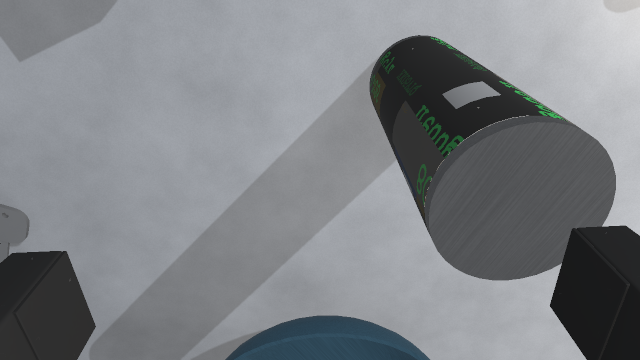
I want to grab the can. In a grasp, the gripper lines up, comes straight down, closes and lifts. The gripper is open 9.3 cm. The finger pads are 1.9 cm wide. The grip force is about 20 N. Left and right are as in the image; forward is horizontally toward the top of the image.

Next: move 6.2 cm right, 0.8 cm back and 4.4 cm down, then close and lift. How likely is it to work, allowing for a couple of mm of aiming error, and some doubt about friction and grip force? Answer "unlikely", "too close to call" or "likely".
likely

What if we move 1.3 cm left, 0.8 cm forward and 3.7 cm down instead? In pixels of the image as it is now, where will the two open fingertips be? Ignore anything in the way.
[89, 167] and [445, 152]

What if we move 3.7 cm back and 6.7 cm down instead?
[191, 241] and [440, 230]
